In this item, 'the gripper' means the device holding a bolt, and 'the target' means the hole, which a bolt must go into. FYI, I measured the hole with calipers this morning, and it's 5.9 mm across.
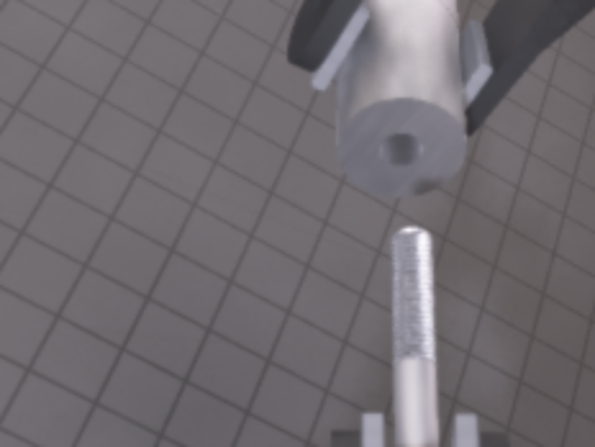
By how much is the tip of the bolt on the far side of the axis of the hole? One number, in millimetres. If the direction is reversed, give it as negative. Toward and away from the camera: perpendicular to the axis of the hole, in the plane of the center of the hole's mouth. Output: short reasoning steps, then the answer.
Tip at (411, 239), hole at (401, 149)
Gap along the axis ≈ 24.1 mm
Pushed straight in, it lands at (407, 105)
Its miss has a component of 43.9 px towards the camera
Scale that way ≈ 5.81 px/mm
Offset = 43.9 / 5.81 = 7.6 mm
Answer: -7.6
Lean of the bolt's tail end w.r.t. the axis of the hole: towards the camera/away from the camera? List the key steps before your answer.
If it were straight, the bolt would be seen about 46° from end-on
It's seen about 52° from end-on
Its tail end leans 52 - 46 = 6° away from the camera, so its tip points towards the camera
Answer: Away
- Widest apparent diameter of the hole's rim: 43 px
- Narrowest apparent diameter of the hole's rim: 33 px
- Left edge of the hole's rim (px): (380, 151)
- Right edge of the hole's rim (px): (422, 148)
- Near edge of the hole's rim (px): (400, 133)
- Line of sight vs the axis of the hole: 42 degrees
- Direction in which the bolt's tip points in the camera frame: [0.01, -0.88, 0.47]
